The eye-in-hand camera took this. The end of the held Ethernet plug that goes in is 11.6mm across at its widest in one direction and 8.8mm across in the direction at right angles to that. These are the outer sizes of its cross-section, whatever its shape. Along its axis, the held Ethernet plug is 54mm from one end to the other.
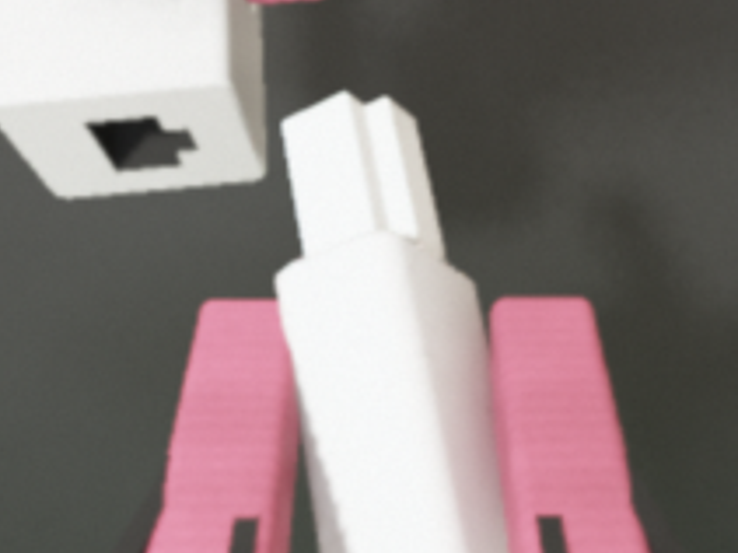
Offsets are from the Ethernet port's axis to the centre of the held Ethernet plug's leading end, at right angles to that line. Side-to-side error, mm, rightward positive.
19.5 mm
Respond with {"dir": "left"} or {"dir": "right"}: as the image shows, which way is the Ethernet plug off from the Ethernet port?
{"dir": "right"}
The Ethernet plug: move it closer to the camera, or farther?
Farther
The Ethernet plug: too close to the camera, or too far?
Too close
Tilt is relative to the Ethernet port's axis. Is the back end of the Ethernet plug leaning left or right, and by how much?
Right, 6°
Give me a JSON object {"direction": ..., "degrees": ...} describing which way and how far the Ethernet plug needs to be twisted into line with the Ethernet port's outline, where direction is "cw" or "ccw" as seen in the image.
{"direction": "cw", "degrees": 25}
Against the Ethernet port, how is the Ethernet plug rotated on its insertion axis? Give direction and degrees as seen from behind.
Anticlockwise 25°
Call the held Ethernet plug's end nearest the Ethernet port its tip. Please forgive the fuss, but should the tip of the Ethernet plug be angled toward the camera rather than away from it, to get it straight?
Yes
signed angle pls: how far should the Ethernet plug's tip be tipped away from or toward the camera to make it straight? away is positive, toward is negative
-7°
